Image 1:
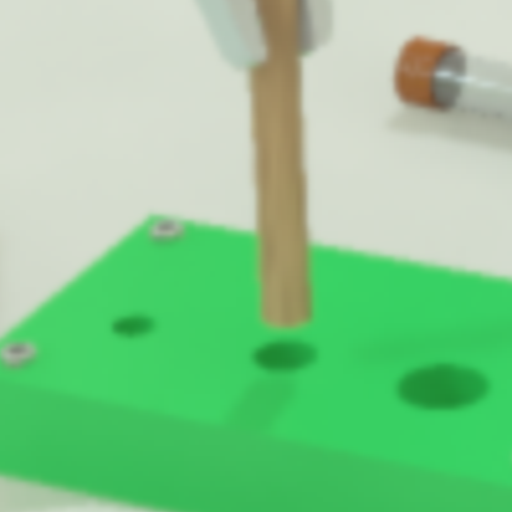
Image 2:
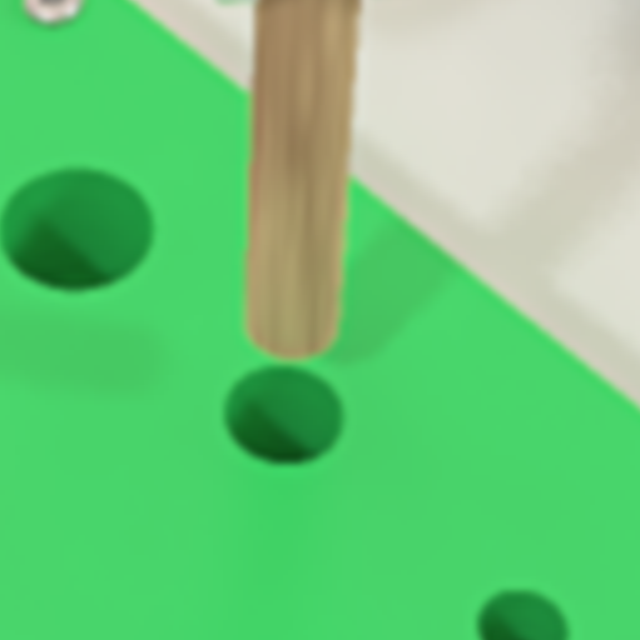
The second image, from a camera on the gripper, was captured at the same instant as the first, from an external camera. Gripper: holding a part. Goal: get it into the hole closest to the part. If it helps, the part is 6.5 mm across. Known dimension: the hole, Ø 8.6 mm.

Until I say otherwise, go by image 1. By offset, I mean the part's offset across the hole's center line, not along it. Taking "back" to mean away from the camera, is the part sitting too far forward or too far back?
too far forward

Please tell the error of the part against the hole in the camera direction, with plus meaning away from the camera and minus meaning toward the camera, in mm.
-2.8 mm
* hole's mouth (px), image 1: (285, 355)
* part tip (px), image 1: (287, 315)
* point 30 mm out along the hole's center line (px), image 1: (272, 144)
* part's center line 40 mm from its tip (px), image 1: (272, 24)
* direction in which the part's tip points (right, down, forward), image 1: [0.03, 0.90, 0.45]
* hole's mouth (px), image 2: (283, 414)
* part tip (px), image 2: (291, 322)
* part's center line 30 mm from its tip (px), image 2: (306, 28)
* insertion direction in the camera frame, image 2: [0.10, 0.67, 0.74]
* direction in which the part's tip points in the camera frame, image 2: [0.10, 0.67, 0.73]
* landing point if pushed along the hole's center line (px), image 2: (287, 382)
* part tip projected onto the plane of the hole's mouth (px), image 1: (290, 365)
